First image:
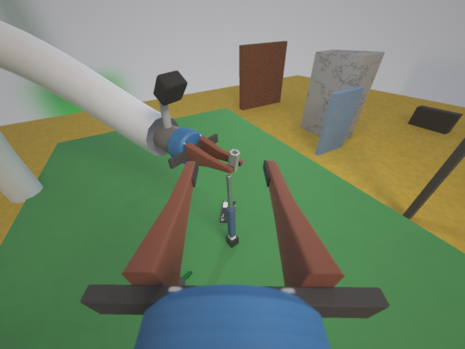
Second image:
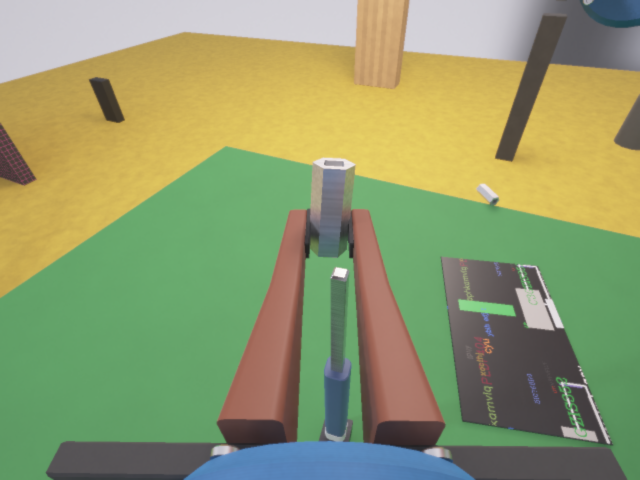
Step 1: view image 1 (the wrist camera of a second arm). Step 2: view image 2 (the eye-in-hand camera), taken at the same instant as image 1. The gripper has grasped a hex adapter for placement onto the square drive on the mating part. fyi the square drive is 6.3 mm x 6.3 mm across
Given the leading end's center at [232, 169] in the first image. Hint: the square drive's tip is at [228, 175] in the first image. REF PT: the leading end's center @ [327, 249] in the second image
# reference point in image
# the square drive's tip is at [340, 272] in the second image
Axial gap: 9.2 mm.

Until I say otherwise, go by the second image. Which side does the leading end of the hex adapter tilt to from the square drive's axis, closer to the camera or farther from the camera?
closer

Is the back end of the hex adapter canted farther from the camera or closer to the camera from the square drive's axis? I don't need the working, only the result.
farther

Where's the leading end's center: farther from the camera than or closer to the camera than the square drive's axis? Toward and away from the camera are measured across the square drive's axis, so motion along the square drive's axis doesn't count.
farther

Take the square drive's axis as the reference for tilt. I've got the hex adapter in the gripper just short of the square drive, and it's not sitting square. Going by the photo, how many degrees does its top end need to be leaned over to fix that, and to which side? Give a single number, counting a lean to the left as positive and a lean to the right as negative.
4°

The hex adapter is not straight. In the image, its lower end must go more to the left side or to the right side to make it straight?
right

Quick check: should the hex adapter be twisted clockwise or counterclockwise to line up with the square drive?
clockwise

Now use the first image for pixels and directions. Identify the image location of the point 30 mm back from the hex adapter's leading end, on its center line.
[234, 154]

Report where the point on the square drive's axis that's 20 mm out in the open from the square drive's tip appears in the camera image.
[228, 164]

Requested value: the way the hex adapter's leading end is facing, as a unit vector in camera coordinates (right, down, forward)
[-0.07, 0.65, 0.76]

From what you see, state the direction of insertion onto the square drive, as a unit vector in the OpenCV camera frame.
[0.05, 0.79, 0.61]

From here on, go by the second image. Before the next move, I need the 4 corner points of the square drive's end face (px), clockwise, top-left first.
[335, 266], [348, 269], [345, 278], [331, 275]

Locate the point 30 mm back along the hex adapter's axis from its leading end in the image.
[333, 173]

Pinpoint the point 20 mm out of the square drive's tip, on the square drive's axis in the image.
[341, 233]

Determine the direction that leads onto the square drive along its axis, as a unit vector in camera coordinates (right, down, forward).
[0.02, 0.75, 0.66]

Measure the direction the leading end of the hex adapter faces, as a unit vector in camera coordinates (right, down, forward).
[-0.06, 0.88, 0.48]

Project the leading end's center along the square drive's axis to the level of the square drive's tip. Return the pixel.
[327, 266]

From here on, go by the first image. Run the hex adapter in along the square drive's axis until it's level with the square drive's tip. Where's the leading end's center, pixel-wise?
[232, 174]
